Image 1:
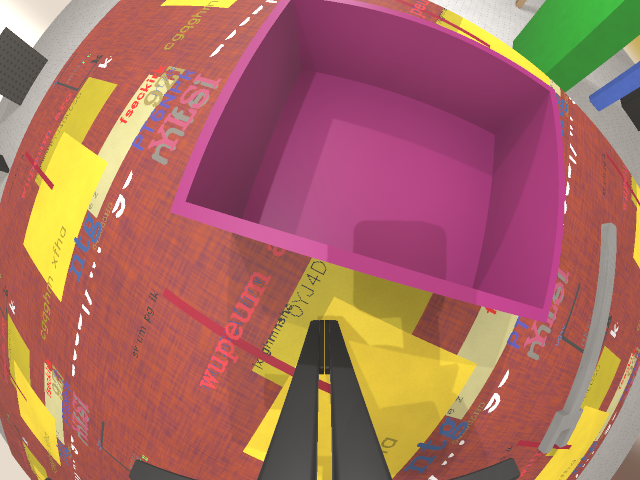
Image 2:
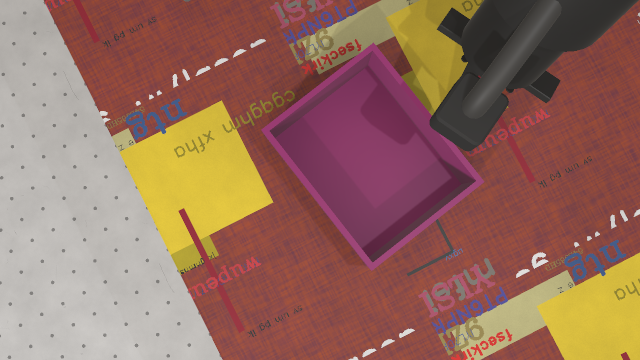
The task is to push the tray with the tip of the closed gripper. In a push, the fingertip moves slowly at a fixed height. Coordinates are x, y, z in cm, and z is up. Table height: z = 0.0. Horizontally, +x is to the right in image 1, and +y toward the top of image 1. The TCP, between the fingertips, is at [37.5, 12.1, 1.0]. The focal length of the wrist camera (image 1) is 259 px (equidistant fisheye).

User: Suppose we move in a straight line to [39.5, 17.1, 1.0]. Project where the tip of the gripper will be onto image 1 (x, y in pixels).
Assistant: [370, 199]

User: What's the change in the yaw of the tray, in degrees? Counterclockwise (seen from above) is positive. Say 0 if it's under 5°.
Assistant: 0

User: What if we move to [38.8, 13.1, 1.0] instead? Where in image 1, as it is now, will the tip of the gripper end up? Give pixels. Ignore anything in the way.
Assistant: [356, 299]
